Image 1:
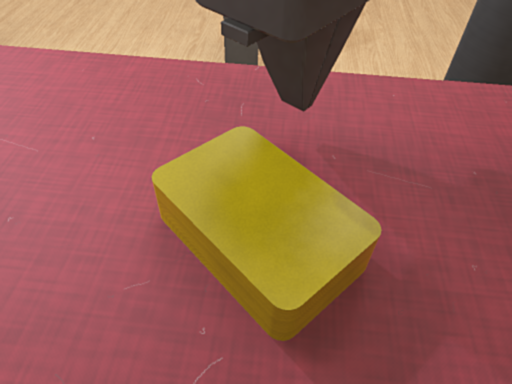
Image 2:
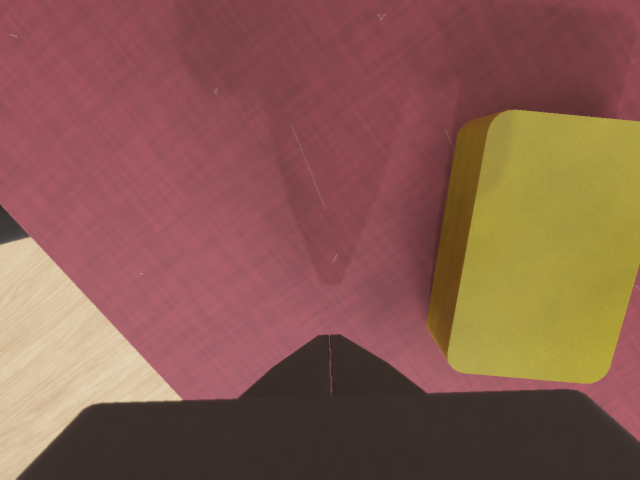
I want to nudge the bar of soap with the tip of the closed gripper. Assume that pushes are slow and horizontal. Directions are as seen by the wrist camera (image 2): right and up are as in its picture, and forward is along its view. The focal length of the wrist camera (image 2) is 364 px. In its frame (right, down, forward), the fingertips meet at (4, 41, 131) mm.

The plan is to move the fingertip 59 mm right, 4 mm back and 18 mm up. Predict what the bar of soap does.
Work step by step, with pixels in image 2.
The push goes from (330, 353) to (501, 305).
In image 2, it goes mostly right.
The center of mass is at (530, 248). Projected to the push's height, it's at (540, 252).
The push's line passes below the center of mass.
Pushing right, below the center of mass, turns it counterclockwise.
Answer: It slides, and turns counterclockwise by about 15° (seen from above).
